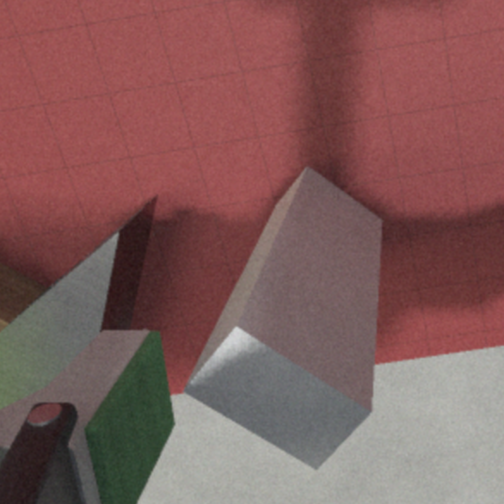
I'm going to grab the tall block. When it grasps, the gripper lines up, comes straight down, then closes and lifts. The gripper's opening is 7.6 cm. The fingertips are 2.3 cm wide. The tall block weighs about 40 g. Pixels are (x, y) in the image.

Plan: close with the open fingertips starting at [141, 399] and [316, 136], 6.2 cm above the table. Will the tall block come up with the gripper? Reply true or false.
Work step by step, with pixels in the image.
Way in: clear.
The fingers overlap it by 2.6 cm from their tips.
Width at the pads: 1.7 cm
Once gripped, the pads press on it head-on.
Weight: about 40 g
Center of mass: [311, 281], 1.3 cm horizontally from the middle of where it's gripped
The pads can hold that.
Answer: true
